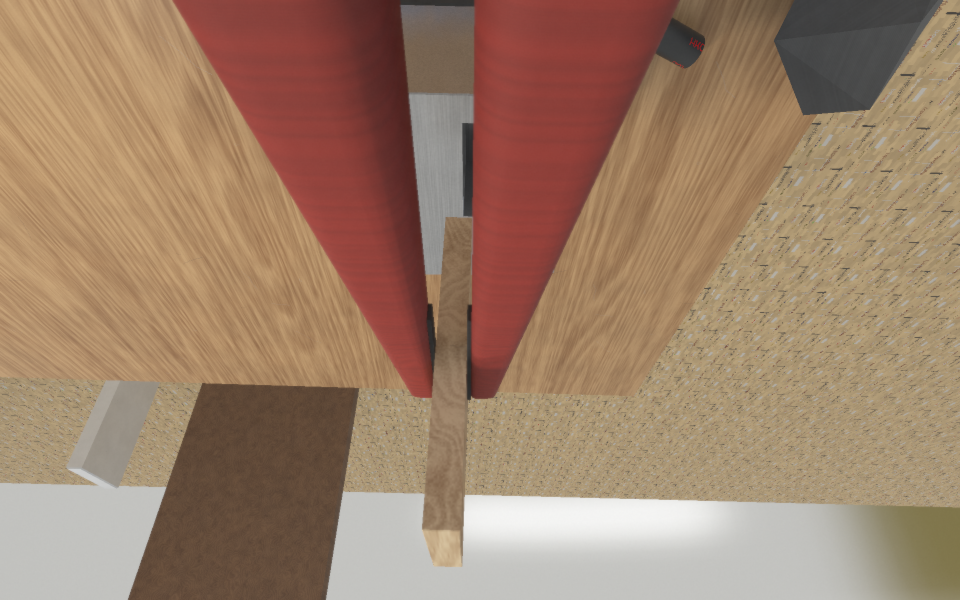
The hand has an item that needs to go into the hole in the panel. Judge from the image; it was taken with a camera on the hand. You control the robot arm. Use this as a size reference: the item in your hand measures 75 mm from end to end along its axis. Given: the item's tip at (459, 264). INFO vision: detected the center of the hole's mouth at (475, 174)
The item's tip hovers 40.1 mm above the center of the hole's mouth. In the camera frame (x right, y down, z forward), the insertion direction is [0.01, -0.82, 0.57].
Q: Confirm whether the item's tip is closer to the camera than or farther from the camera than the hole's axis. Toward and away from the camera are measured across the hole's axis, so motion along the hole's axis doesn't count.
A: closer
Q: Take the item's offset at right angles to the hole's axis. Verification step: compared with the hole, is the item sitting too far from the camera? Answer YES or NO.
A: NO
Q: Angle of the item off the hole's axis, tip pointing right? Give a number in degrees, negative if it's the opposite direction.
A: 0
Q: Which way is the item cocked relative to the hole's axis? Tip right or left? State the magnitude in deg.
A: 0°
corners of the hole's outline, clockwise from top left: (462, 123), (489, 124), (485, 217), (463, 216)
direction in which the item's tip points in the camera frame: [0.02, -0.82, 0.57]
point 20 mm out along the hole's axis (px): (474, 218)
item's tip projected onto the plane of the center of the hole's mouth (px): (464, 168)
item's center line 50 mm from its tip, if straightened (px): (452, 433)
